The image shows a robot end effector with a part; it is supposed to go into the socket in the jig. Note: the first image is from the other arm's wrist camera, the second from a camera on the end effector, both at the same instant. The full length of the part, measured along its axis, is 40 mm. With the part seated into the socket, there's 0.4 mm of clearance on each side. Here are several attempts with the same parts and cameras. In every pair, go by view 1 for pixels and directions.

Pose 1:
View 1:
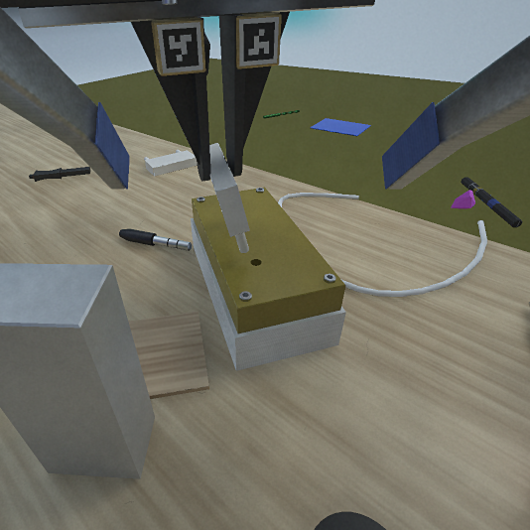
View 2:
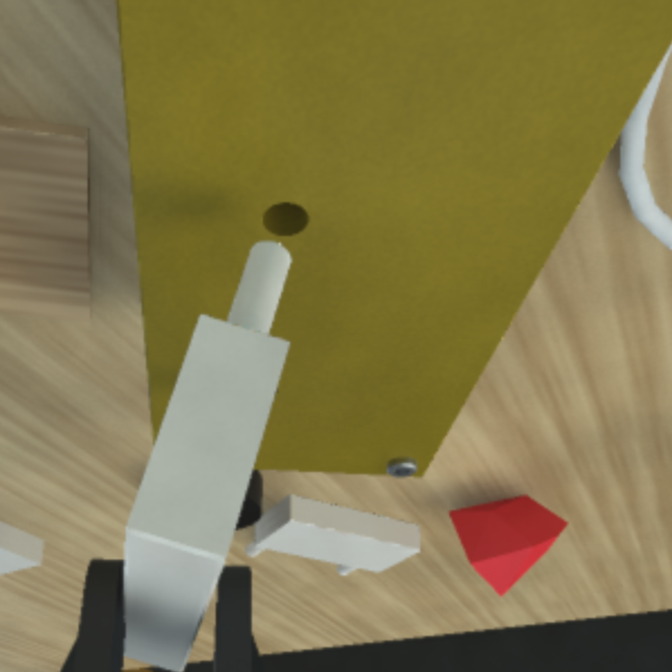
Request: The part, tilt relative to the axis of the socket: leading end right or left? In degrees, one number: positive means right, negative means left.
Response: 13
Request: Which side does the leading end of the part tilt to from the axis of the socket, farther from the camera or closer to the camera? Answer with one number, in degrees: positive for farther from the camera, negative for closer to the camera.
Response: 4
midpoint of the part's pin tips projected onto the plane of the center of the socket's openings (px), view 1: [237, 240]
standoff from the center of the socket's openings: 6.8 mm

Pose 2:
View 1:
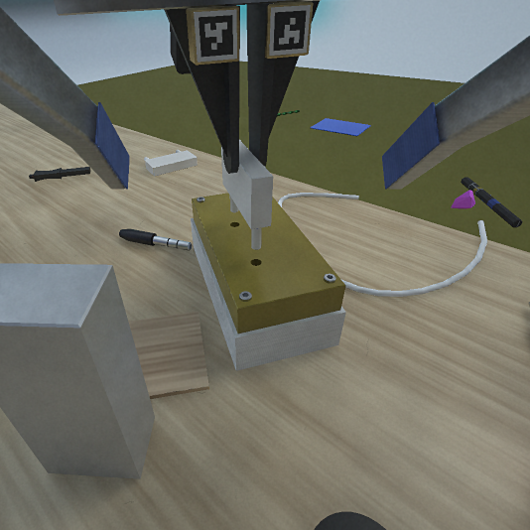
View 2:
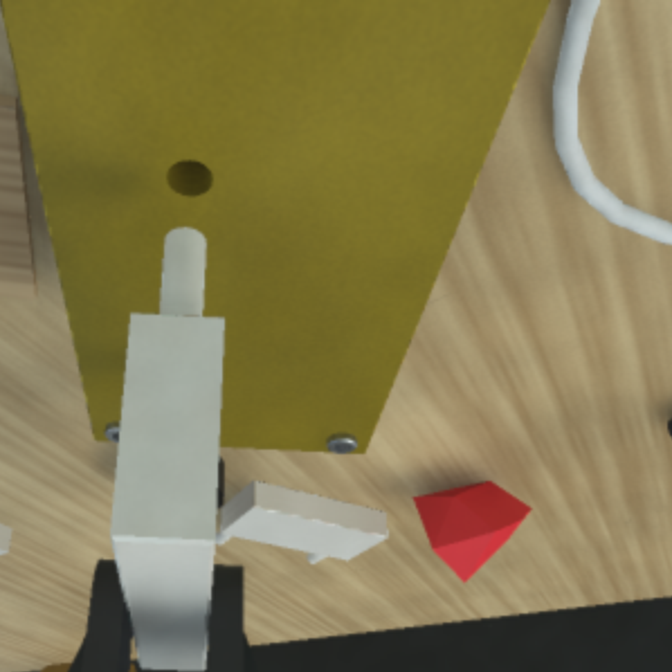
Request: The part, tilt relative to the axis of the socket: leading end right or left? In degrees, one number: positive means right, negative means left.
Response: 0
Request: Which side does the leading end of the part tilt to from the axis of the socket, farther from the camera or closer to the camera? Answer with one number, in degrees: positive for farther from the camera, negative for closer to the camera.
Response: 0
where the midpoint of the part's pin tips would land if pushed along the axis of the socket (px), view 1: [244, 242]
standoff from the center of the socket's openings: 8.9 mm

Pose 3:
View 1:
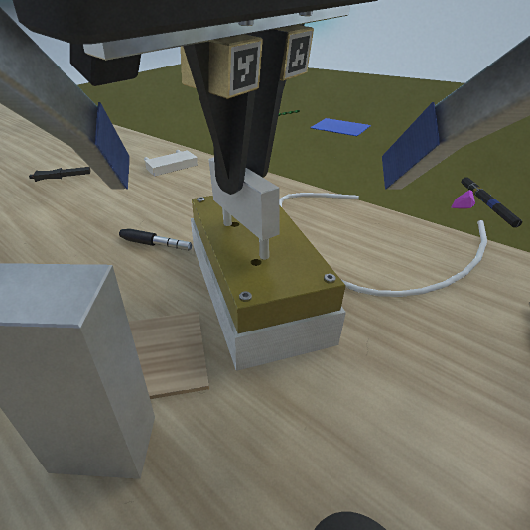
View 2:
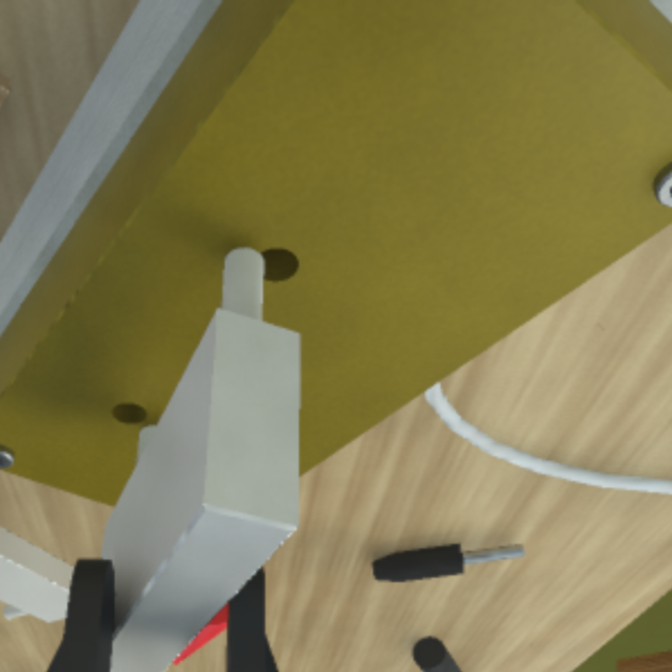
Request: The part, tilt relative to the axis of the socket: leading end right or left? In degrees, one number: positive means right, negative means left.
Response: 3
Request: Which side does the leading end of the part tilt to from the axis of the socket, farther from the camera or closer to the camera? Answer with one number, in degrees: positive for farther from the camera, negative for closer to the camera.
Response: 0
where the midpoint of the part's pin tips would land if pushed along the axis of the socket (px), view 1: [245, 242]
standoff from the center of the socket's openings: 1.4 mm
